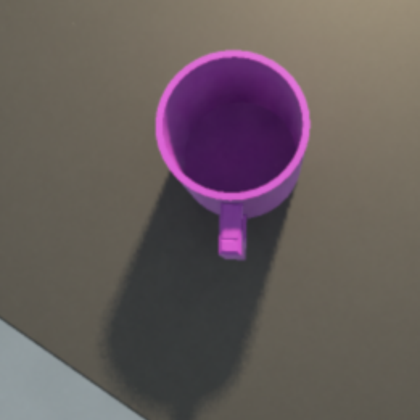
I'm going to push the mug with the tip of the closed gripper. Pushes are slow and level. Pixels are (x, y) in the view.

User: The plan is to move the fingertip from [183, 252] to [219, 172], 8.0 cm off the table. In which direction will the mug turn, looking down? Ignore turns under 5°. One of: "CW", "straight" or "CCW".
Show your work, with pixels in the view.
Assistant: In the view, it goes mostly up.
The center of mass is at [237, 154]. Projected to the push's height, it's at [234, 141].
The push's line passes through the center of mass.
Pushing up, through the center of mass, slides it with almost no turn.
Answer: straight
